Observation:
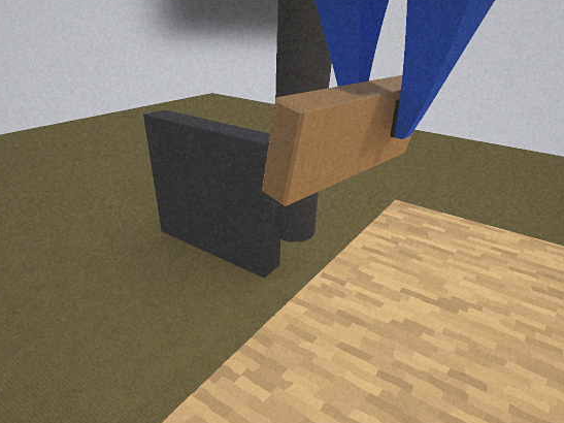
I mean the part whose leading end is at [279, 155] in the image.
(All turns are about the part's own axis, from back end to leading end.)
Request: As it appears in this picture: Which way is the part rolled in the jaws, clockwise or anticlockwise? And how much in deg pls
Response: Clockwise, 11 degrees
